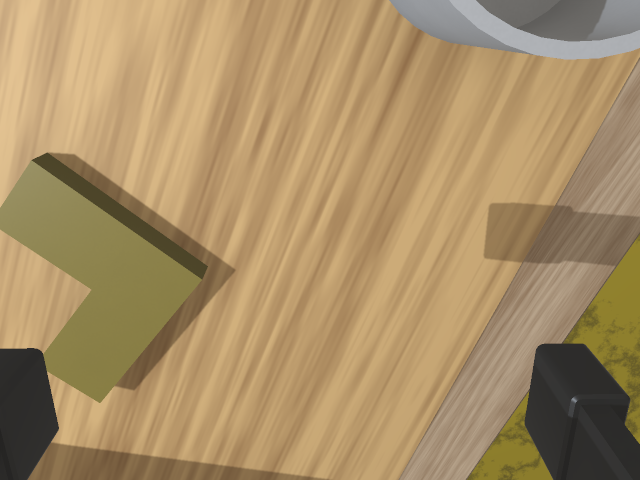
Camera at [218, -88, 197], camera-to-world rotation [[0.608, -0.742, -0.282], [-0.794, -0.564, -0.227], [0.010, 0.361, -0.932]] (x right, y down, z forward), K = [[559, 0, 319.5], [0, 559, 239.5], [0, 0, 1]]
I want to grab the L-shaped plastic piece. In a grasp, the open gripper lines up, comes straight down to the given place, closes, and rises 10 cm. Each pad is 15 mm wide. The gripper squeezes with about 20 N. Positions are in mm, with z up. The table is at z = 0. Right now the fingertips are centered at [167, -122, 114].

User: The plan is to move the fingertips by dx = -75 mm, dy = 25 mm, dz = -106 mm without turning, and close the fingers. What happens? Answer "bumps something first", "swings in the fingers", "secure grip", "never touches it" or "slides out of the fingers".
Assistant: secure grip

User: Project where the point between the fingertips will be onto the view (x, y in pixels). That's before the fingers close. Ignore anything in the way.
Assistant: [131, 317]

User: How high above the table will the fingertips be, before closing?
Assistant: 8 mm
